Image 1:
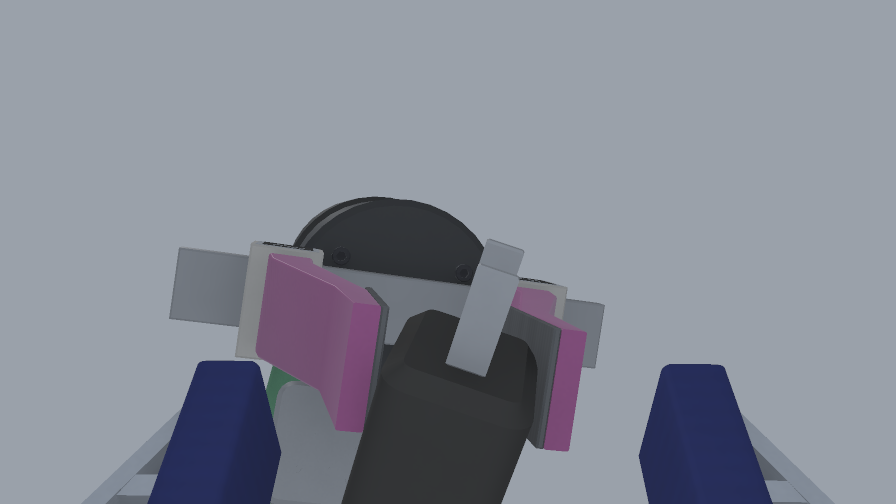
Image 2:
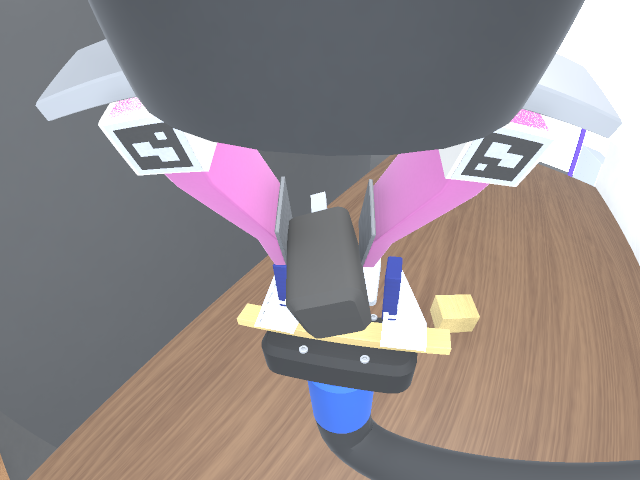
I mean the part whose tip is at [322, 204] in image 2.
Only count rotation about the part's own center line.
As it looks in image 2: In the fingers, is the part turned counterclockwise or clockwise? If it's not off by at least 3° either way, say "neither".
Counterclockwise
